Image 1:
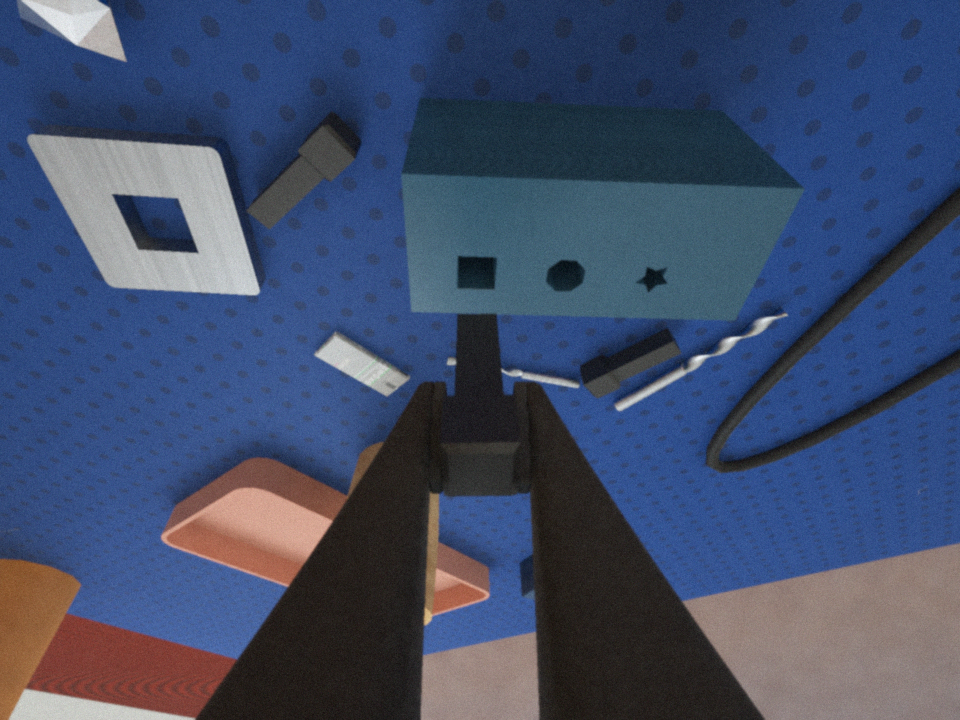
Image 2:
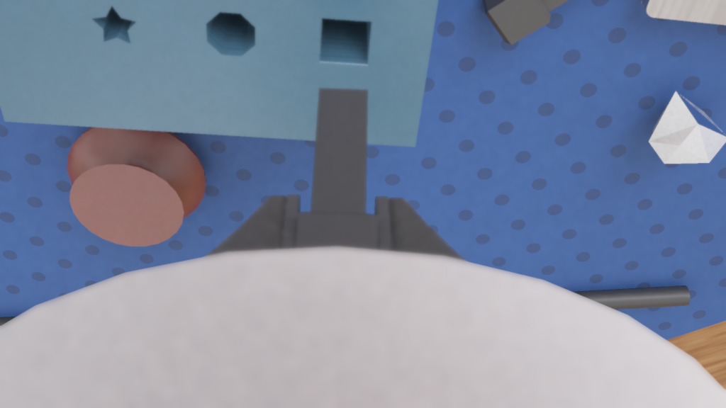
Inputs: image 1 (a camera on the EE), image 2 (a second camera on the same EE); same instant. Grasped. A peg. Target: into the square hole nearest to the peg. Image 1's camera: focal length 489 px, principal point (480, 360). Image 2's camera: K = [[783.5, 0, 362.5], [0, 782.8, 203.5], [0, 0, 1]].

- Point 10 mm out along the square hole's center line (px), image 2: (344, 73)
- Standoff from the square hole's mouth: 19.6 mm

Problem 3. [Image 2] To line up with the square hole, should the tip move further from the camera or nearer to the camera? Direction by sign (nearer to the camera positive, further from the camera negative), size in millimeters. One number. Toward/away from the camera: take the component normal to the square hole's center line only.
+0.1
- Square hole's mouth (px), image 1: (476, 273)
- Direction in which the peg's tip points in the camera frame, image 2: [0.01, -0.78, 0.63]
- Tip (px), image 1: (477, 330)

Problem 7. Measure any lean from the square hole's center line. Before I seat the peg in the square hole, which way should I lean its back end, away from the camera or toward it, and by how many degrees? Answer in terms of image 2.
Toward the camera, by 8.8 degrees.
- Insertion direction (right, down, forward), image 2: [0.00, -0.67, 0.74]
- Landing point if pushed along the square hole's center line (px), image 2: (345, 43)

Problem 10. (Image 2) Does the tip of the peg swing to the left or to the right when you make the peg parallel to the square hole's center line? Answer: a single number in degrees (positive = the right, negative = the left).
-0.5
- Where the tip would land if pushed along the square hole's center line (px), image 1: (476, 273)
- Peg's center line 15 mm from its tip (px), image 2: (340, 177)
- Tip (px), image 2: (343, 106)
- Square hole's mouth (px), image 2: (345, 42)
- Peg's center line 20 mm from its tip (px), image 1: (478, 395)

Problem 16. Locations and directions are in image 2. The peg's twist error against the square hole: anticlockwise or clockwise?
The twist error is anticlockwise.
